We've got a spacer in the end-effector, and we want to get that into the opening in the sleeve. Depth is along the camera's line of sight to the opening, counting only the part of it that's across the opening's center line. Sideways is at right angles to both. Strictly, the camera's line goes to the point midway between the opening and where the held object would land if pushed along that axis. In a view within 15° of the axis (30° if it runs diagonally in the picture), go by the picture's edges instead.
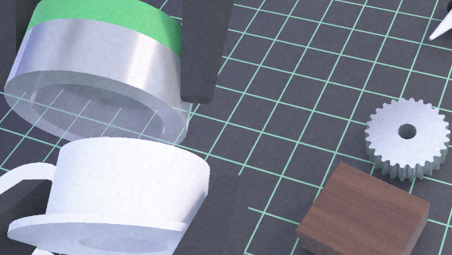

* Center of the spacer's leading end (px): x=137, y=164
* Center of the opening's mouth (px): x=100, y=117
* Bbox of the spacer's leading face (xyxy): [60, 137, 209, 184]
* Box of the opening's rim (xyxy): [30, 84, 164, 144]
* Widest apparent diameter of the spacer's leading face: 151 px
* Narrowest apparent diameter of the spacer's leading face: 44 px
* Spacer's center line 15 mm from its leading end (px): x=129, y=218
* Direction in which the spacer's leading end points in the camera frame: [0.00, -0.93, 0.38]
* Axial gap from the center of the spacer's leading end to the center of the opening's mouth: 21.4 mm
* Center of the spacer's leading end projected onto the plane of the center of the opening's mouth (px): x=154, y=95
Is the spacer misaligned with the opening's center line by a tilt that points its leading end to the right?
No
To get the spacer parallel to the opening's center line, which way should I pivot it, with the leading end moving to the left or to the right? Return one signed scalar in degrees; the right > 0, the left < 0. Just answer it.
4
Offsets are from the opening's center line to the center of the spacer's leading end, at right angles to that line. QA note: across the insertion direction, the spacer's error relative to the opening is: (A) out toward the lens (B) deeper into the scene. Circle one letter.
A
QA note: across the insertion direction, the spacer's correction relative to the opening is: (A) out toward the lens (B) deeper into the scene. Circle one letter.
B
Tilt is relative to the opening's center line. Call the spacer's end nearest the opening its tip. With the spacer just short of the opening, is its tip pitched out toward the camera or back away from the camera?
Out toward the camera
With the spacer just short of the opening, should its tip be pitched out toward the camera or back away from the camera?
Back away from the camera
